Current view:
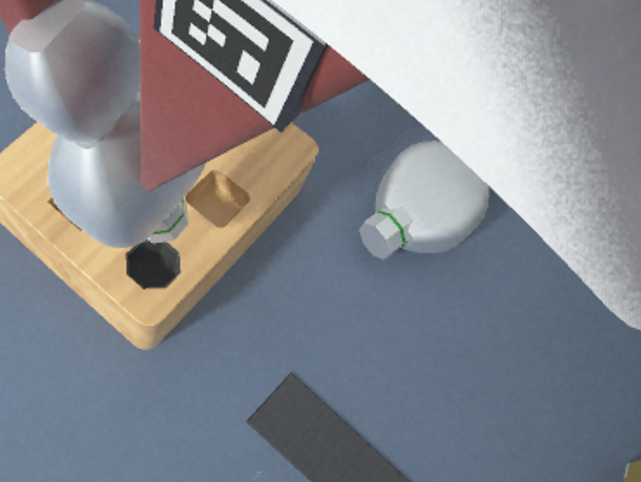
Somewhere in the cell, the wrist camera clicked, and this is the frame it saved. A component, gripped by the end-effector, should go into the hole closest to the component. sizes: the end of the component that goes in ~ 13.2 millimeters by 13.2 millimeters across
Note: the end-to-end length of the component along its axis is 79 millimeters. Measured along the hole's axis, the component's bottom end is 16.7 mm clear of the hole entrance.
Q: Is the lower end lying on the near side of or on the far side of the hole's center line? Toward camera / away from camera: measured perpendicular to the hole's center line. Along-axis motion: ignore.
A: far side
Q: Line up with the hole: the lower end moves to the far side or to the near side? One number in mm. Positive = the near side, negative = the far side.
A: 5.5
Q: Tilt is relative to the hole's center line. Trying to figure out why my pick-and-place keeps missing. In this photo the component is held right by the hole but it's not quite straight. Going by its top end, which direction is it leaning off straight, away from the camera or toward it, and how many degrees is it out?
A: Toward the camera, 3.4°
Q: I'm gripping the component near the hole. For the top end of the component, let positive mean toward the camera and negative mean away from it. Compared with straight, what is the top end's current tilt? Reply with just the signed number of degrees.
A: 3.4
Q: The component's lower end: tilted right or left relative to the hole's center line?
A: right
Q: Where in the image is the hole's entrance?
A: (153, 263)
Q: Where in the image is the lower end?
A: (163, 219)
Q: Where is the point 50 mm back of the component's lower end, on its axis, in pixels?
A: (102, 114)
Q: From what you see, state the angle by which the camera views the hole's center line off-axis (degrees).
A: 22.4°
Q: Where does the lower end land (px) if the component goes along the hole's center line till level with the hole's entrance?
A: (159, 245)
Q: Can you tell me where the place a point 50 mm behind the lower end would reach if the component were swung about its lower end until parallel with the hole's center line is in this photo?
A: (179, 105)
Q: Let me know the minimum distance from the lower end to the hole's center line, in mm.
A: 5.6 mm
